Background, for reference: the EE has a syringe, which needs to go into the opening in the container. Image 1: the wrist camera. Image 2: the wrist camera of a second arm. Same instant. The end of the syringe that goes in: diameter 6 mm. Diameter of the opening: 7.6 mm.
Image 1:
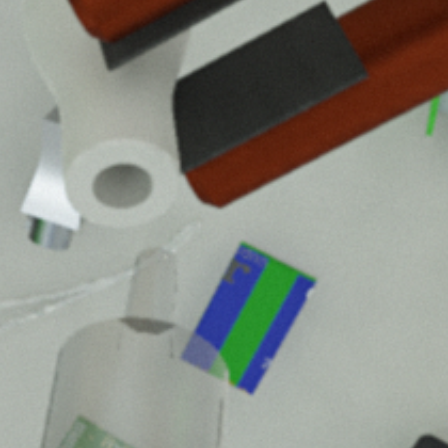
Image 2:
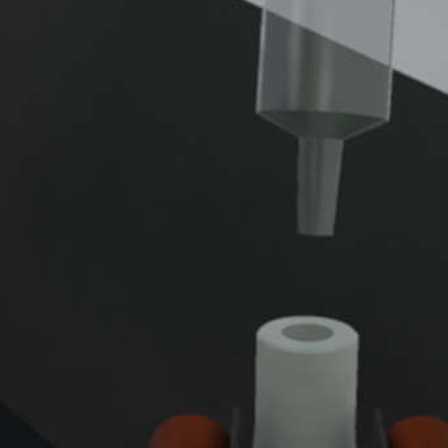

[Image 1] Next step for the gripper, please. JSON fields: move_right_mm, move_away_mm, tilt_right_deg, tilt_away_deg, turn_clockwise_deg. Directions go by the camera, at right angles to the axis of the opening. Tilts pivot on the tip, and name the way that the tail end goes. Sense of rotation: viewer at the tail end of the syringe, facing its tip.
{"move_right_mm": -3.2, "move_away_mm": 1.9, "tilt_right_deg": 10, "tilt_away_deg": -1, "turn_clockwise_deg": 0}
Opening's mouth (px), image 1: (122, 186)
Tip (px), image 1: (157, 261)
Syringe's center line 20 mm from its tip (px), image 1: (138, 404)
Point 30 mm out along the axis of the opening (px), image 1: (139, 375)
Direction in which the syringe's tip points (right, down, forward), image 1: [0.12, -0.70, 0.71]
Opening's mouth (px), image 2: (307, 332)
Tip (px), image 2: (314, 234)
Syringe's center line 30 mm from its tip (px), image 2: (328, 14)
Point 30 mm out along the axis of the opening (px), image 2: (312, 123)
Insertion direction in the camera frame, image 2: [-0.02, 0.99, 0.15]
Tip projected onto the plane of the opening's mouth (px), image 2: (312, 341)
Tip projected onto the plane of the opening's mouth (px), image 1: (147, 172)
